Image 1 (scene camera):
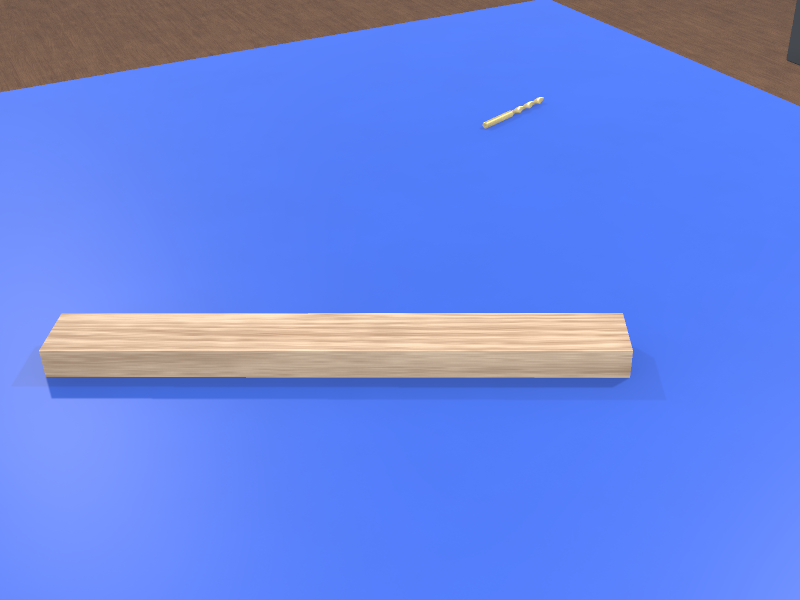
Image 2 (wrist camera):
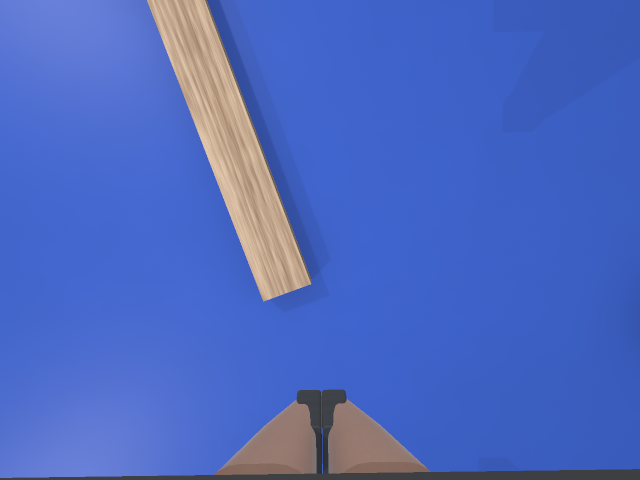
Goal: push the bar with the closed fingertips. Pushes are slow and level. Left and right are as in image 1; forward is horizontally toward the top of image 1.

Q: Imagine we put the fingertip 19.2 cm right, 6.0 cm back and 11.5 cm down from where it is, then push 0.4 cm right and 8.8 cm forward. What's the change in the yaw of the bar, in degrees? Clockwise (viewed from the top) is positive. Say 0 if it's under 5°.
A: -21
